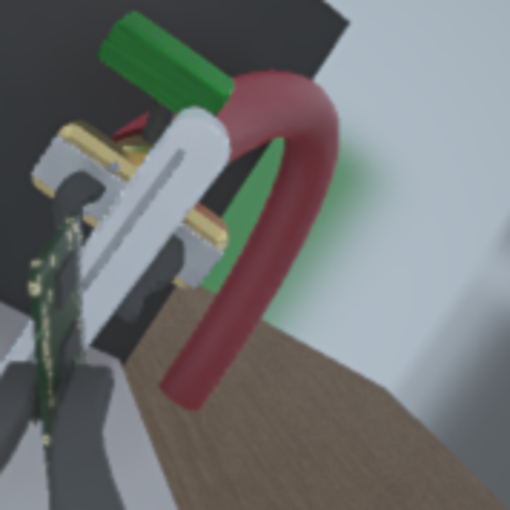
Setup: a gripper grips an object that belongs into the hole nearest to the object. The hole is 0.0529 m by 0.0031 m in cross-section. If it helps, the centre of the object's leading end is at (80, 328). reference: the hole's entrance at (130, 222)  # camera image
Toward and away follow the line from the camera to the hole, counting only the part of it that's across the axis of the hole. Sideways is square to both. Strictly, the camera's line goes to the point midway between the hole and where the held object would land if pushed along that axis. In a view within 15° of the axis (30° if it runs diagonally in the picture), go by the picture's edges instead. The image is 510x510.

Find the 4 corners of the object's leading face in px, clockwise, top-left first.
(72, 214), (80, 214), (89, 427), (82, 426)

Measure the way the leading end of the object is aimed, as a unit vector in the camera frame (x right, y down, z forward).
[0.05, -0.36, 0.93]

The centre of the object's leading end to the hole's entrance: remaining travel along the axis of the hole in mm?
Unclear from this far: about 53 to 74 mm. A closer look would settle it.

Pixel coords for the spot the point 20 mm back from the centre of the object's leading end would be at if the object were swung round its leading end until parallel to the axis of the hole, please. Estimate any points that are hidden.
(61, 372)

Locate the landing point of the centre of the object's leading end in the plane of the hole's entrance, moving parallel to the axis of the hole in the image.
(118, 243)

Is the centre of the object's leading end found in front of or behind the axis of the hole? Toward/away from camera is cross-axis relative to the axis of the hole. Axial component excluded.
behind

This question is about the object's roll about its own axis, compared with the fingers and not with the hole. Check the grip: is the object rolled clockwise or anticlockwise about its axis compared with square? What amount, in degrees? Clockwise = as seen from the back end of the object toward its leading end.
0 deg

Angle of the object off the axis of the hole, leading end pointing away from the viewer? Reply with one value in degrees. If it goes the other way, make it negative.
-2

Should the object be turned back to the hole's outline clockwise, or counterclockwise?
clockwise

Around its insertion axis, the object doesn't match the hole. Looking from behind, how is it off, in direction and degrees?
Counter-clockwise by 35°
